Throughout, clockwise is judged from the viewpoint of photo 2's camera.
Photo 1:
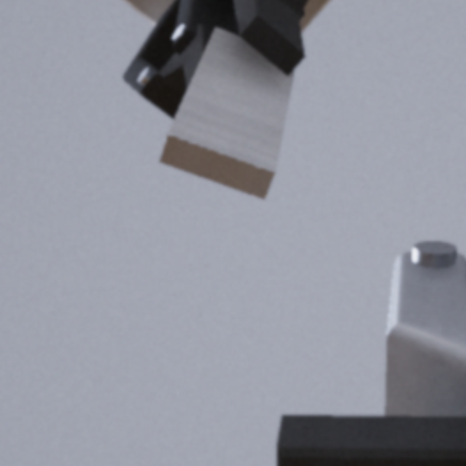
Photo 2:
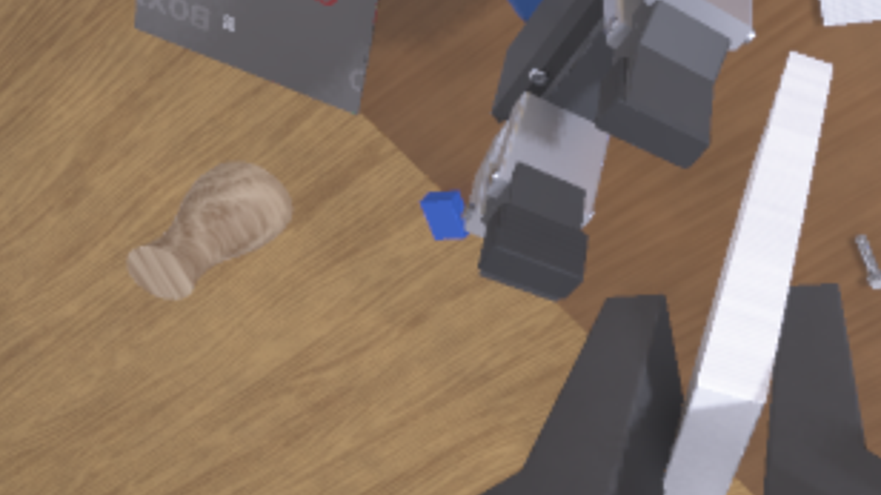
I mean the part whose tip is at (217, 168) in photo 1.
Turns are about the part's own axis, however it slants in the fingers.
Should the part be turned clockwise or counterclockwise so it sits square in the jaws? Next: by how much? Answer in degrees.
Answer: 21° counterclockwise
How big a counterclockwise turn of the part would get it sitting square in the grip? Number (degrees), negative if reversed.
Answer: 21
